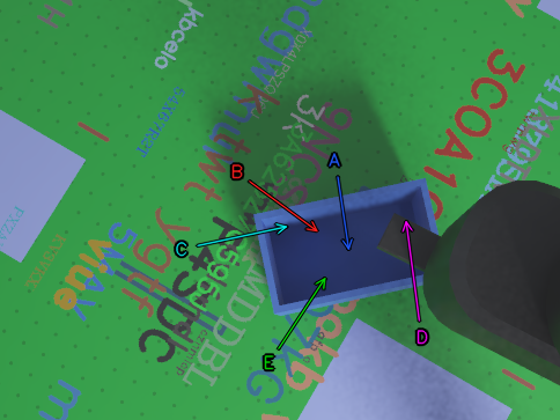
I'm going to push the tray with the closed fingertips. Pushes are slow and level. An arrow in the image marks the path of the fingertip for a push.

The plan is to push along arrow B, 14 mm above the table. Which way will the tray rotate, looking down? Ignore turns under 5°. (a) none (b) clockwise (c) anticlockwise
c
